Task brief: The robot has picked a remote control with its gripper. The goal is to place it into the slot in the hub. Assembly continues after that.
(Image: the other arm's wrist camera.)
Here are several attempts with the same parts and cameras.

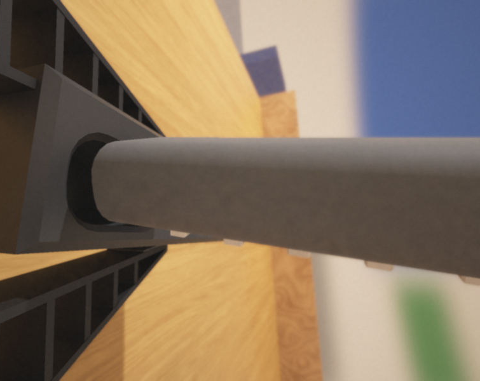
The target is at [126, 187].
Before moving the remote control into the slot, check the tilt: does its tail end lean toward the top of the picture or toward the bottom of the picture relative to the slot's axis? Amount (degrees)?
5° down
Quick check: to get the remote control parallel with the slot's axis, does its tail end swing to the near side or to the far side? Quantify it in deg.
3° to the far side

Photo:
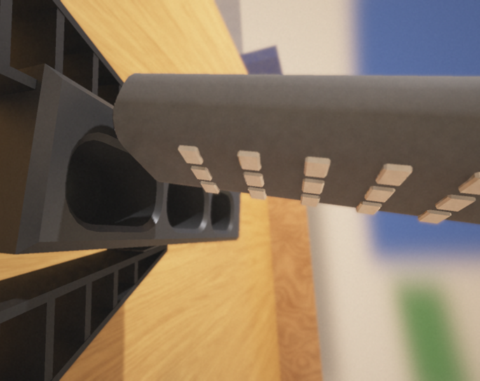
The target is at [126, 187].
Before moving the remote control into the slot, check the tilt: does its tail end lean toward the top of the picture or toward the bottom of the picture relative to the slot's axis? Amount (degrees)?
8° down
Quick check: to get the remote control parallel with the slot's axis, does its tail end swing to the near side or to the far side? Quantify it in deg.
2° to the near side

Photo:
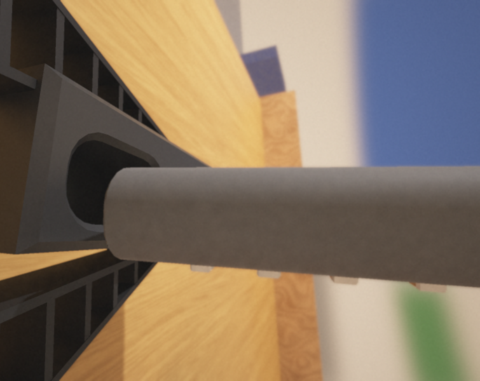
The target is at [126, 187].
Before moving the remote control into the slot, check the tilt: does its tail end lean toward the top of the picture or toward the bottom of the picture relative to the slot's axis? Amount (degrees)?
1° down
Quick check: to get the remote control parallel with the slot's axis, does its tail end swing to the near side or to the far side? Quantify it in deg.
7° to the near side
